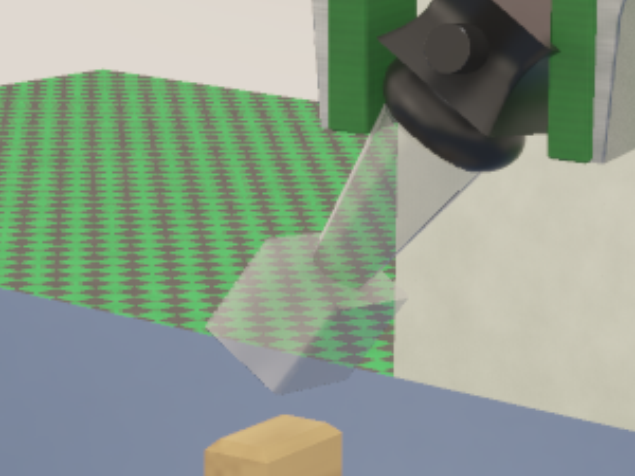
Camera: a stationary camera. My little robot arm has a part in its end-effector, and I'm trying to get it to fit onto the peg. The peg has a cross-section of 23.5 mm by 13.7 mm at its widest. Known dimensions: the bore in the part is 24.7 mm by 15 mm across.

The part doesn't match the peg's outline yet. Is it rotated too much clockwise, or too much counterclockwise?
It's rotated too much counterclockwise.
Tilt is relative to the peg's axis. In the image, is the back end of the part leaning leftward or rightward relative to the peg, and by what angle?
Rightward, 33°
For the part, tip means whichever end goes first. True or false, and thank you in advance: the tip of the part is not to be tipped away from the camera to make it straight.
True
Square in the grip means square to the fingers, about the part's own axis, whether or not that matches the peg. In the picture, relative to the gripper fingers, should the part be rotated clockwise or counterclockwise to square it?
It should be rotated clockwise.
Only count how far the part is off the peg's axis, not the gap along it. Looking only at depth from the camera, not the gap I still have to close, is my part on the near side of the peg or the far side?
It's on the far side.
